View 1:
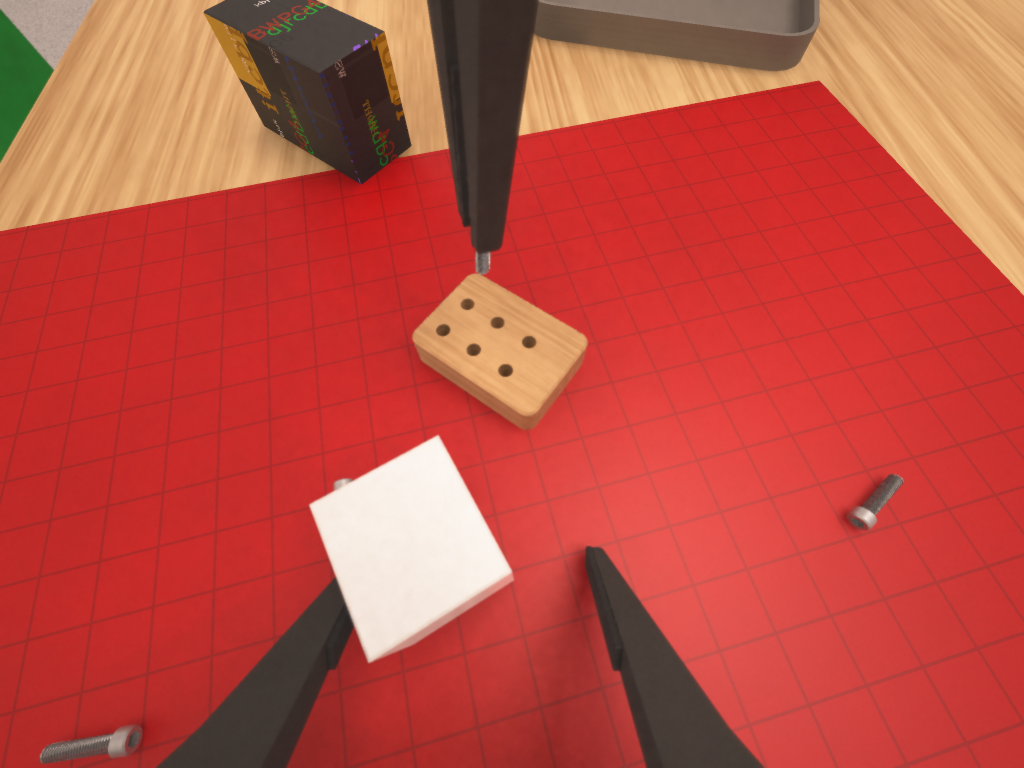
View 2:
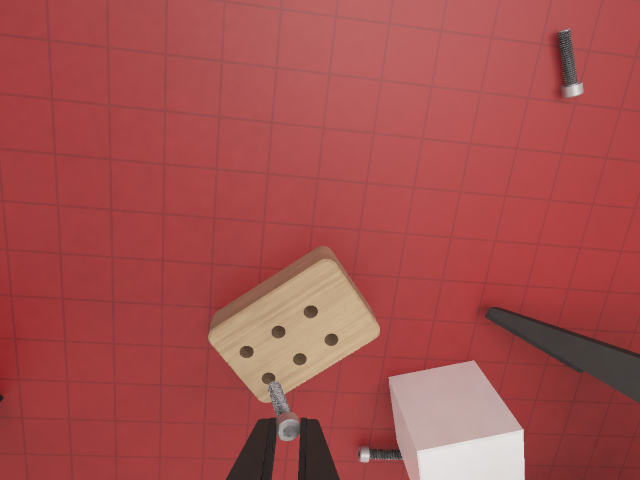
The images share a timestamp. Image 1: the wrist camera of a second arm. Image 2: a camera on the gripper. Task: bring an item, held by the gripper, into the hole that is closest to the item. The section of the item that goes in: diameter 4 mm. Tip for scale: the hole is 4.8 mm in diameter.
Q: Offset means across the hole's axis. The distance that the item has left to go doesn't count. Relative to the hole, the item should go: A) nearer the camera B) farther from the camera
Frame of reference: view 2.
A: A
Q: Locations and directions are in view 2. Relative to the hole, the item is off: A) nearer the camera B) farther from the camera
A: B
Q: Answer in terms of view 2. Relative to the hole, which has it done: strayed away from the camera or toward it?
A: away
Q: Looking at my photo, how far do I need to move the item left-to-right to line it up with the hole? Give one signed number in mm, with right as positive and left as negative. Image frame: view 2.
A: +1.5 mm
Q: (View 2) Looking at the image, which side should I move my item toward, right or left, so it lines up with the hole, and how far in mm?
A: Right, 1.5 mm
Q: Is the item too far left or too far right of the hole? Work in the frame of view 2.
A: left
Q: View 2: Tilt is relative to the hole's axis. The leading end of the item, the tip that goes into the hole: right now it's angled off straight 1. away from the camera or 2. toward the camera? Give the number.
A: 1
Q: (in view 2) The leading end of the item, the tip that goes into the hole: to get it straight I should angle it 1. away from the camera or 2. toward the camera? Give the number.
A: 2
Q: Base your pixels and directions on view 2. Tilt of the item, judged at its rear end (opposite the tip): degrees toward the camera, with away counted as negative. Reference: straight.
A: 3°
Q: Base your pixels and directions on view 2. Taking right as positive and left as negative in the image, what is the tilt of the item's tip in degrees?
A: -10°
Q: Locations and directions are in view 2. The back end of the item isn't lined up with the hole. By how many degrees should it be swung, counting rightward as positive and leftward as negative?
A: -10°
